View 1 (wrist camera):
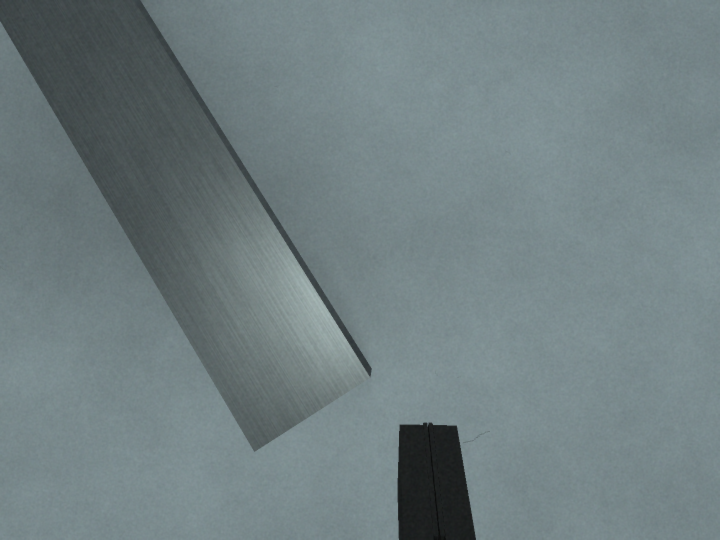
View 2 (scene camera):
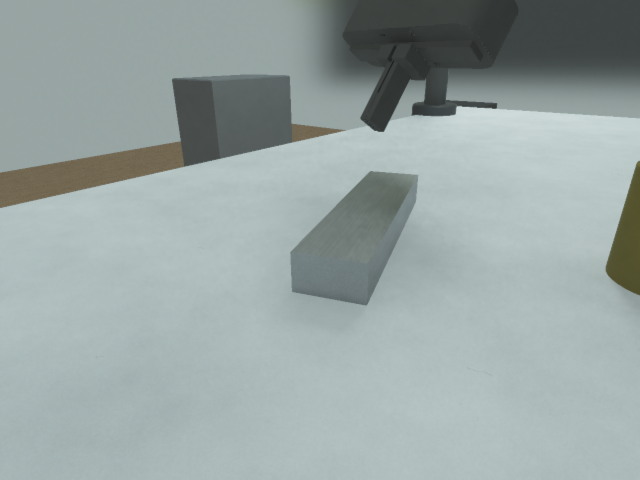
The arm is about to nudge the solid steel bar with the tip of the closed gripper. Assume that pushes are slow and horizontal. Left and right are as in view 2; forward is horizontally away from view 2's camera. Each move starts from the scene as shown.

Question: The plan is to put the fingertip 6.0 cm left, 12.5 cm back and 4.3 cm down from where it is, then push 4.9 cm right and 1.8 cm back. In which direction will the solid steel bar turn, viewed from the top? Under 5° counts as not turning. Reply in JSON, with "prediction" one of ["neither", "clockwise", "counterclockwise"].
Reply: {"prediction": "counterclockwise"}

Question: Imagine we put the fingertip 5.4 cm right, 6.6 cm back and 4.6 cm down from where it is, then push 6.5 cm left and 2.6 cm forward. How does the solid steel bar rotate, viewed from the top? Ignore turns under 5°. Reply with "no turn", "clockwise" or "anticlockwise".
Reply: anticlockwise

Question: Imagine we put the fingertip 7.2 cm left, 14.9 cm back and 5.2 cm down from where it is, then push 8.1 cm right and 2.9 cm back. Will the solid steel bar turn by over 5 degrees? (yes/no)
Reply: yes

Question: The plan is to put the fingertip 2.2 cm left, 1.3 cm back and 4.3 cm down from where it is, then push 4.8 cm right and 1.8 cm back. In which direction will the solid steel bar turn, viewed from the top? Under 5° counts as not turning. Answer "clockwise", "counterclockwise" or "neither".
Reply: clockwise

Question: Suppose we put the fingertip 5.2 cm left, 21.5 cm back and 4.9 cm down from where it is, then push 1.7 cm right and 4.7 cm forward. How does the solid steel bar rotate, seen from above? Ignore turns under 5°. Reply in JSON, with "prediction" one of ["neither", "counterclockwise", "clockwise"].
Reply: {"prediction": "neither"}

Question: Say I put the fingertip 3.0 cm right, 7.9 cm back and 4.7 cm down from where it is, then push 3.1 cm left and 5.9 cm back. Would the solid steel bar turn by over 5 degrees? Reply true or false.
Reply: false

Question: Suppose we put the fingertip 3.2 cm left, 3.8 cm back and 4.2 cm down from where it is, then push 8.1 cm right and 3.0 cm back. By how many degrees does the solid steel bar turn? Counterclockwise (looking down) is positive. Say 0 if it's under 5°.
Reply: -40
